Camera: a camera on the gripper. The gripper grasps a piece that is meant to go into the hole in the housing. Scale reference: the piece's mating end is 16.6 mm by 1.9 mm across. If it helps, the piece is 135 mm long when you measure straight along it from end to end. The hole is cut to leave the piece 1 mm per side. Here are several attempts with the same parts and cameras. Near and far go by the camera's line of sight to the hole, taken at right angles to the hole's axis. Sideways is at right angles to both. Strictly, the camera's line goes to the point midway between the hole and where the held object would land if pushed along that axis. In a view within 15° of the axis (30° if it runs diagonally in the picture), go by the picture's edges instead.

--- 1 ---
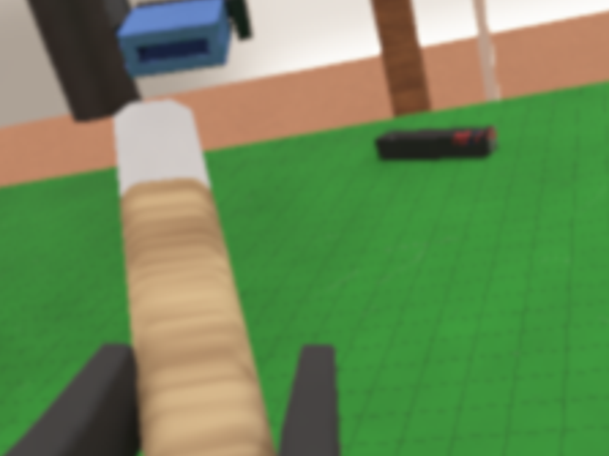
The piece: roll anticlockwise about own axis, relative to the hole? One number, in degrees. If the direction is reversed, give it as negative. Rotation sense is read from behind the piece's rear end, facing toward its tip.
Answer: -6
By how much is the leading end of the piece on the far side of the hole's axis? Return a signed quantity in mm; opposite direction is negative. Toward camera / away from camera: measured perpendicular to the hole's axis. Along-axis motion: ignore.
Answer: +1.9
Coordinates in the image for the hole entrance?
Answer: [172, 50]

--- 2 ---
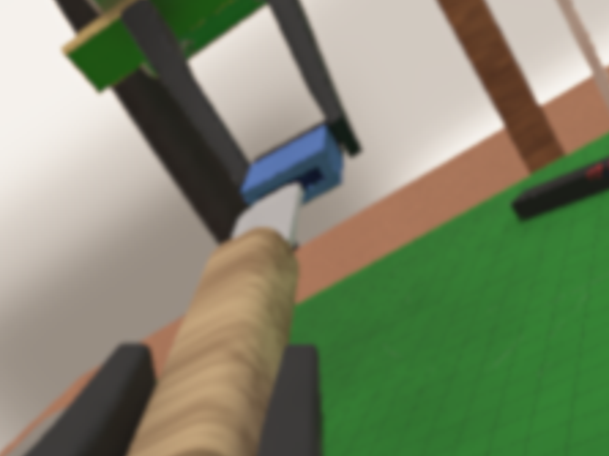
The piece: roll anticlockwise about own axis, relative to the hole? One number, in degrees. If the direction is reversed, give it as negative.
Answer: +1
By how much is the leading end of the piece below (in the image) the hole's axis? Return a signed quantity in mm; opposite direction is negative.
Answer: -5.1
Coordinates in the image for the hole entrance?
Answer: [292, 188]
